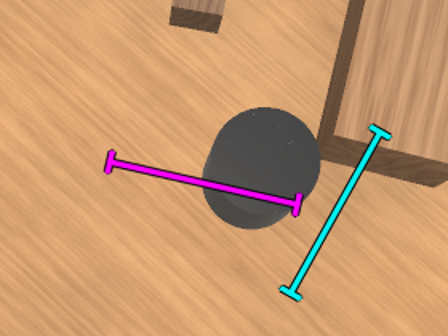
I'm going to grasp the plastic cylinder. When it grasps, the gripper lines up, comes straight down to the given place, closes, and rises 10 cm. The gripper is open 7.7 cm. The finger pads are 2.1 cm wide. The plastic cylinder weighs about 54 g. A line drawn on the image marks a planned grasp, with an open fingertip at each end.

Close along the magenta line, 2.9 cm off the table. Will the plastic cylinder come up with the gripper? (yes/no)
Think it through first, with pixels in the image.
Open fingertips: (109, 161) and (297, 204)
Way in: a finger hits the plastic cylinder at (304, 199).
Answer: no
